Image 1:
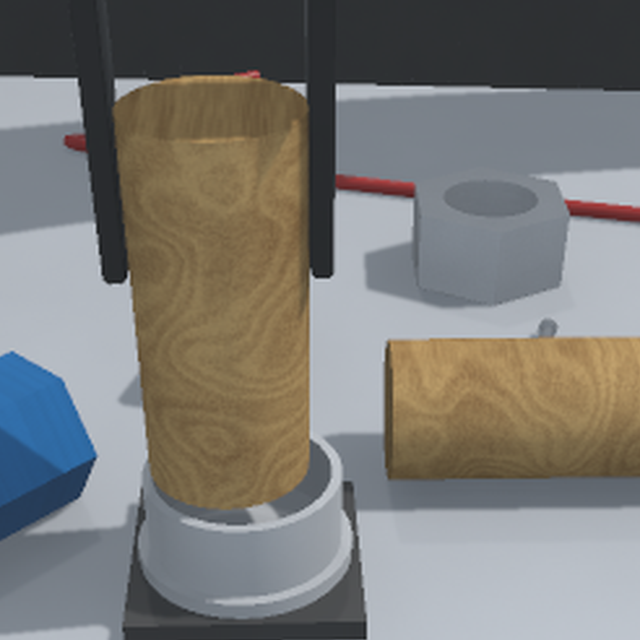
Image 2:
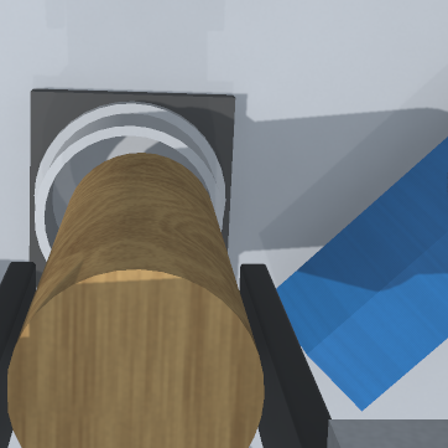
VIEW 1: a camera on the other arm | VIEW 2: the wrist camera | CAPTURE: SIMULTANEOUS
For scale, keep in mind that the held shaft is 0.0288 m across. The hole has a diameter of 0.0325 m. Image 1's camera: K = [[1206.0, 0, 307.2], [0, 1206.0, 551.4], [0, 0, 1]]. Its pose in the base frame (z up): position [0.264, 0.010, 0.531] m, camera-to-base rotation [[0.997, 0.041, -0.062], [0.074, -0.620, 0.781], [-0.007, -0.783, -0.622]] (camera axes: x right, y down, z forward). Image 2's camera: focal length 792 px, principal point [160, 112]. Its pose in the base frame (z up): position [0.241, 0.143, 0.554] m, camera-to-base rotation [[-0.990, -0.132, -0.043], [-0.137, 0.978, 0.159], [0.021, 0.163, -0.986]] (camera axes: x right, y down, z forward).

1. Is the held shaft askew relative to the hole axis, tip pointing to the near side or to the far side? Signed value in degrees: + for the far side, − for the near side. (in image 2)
+1
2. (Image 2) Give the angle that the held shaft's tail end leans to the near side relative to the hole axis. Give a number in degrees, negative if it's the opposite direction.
+1
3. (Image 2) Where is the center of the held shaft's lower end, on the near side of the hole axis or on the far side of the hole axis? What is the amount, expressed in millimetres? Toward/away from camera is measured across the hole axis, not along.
Far side, 1.1 mm
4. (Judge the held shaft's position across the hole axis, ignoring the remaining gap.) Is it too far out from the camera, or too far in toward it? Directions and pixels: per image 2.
Too far out from the camera, 1.1 mm.
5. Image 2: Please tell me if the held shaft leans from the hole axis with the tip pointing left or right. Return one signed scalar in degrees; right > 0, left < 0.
0
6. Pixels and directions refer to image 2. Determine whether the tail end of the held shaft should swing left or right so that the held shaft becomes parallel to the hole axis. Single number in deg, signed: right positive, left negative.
0
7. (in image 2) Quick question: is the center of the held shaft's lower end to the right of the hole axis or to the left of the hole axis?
Right
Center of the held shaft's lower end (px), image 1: [229, 461]
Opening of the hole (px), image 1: [242, 470]
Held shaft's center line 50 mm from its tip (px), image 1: [215, 194]
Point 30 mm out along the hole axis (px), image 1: [234, 321]
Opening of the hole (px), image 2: [128, 218]
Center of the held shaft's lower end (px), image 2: [140, 226]
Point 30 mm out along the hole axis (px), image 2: [125, 276]
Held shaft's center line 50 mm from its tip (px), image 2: [137, 340]
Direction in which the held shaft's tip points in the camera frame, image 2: [-0.02, -0.15, 0.99]
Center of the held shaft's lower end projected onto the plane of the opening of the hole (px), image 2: [140, 224]
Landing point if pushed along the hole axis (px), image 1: [229, 467]
